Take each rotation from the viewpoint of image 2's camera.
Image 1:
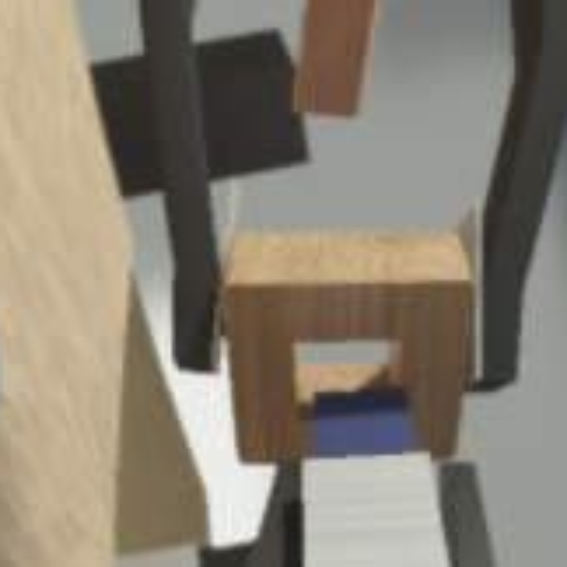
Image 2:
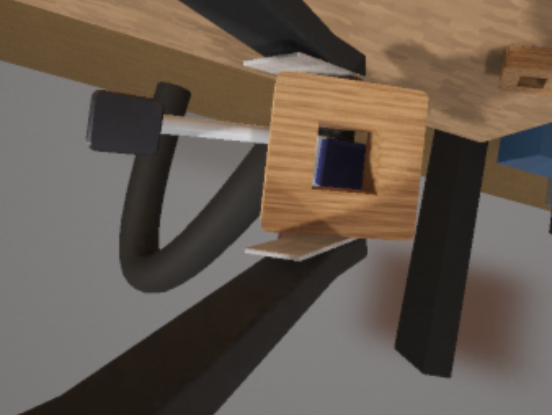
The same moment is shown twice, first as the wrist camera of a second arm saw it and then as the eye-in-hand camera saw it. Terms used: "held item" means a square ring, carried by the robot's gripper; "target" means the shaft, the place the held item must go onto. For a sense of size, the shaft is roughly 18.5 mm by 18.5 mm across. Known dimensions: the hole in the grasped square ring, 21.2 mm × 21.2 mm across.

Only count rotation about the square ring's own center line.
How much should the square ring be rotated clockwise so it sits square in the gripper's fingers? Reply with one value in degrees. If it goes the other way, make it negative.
-7
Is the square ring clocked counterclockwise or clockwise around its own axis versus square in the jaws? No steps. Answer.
Clockwise
